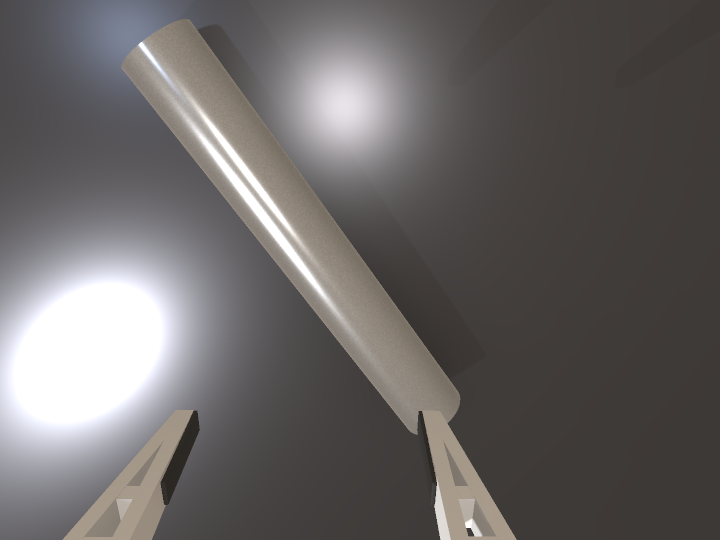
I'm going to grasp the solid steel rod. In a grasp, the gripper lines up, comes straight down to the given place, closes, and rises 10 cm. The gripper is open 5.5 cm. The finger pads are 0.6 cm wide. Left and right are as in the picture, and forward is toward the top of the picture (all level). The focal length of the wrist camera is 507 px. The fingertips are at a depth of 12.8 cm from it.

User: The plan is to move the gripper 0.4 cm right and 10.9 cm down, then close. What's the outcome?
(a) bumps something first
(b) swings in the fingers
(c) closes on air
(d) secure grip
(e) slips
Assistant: b

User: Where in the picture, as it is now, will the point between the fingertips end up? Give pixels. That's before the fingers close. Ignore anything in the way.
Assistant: (336, 264)

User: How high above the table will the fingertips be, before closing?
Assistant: 0.4 cm

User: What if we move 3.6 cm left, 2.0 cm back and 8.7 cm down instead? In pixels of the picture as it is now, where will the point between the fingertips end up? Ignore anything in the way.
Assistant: (240, 326)

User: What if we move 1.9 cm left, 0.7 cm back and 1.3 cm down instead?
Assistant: (246, 410)

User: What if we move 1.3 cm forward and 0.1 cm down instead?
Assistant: (306, 373)

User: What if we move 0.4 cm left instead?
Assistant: (292, 421)

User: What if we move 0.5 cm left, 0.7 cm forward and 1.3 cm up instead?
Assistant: (278, 430)

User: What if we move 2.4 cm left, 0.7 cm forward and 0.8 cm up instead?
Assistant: (201, 418)

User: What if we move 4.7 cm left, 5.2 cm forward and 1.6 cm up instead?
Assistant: (35, 246)
